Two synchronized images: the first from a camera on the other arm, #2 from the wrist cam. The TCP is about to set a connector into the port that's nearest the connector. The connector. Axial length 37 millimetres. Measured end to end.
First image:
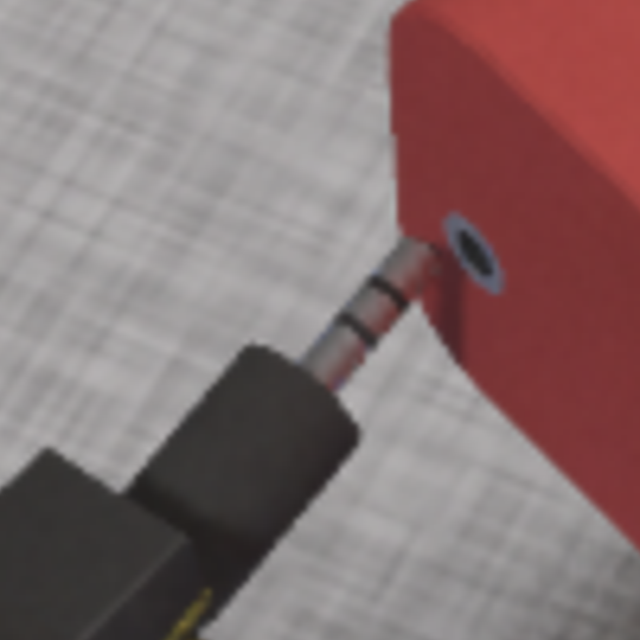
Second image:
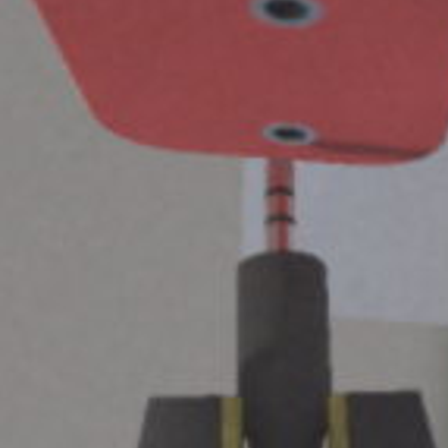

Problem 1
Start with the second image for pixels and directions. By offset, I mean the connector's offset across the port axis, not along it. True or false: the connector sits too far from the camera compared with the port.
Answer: True
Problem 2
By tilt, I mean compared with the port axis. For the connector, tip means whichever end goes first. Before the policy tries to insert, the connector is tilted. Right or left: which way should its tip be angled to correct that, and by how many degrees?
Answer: Right, 6 degrees
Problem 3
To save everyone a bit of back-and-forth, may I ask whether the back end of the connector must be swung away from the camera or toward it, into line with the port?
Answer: Away
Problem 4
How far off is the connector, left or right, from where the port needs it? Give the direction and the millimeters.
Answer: 1.0 mm left
